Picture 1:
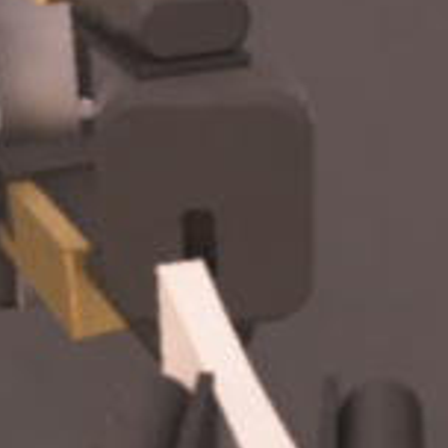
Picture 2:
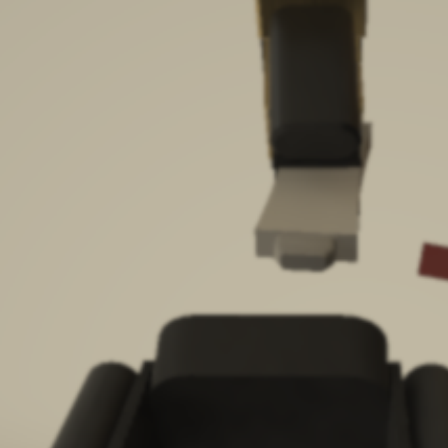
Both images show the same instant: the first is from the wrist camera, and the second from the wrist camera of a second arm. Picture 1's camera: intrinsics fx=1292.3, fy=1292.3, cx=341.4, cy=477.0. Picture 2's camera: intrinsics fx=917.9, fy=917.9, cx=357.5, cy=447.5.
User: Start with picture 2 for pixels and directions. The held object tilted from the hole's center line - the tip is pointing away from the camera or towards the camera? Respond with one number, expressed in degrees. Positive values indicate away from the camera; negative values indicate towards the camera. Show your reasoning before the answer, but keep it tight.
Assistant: Tip at (302, 263)
30 mm back along its center line: (316, 196)
If it were straight, that would be at (306, 168)
The difference has a component of 24.5 px away from the camera
At about 3.51 px/mm, that's 24.5 / 3.51 = 7.0 mm
Its back end leans asin(7.0 / 30) = 13° that way, so its tip points towards the camera
Answer: -13
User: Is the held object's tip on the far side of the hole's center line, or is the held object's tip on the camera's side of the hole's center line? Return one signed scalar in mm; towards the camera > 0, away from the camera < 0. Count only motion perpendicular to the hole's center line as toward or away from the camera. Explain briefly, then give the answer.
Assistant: Picture 2: tip at (302, 263), hole at (303, 366)
Picture 1: tip at (172, 304), hole at (199, 245)
Let g be the gap along the axis, d the offset away from picture 2's camera, and s the offset to the right in picture 2
s ≈ -0.7 mm
In picture 2 it looks 21.2 mm out along the axis: 0.77 g - 0.63 d = 21.2
In picture 1 it looks -4.3 mm across the axis (right is positive): 1.0 d + 0.09 s = -4.3
Solving: g = 24.1 mm, d = -4.2 mm
Answer: 4.2
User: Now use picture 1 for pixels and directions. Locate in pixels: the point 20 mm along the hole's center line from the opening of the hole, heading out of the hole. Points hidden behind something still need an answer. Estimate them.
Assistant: (199, 295)
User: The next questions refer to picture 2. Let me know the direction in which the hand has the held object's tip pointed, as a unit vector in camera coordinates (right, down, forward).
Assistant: [-0.06, 0.67, -0.74]
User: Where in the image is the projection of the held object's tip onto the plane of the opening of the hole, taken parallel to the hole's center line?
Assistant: (299, 351)
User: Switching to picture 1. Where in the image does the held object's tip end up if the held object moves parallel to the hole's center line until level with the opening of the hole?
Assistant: (174, 242)
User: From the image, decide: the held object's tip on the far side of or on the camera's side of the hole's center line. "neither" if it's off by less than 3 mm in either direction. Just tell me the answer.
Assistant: neither
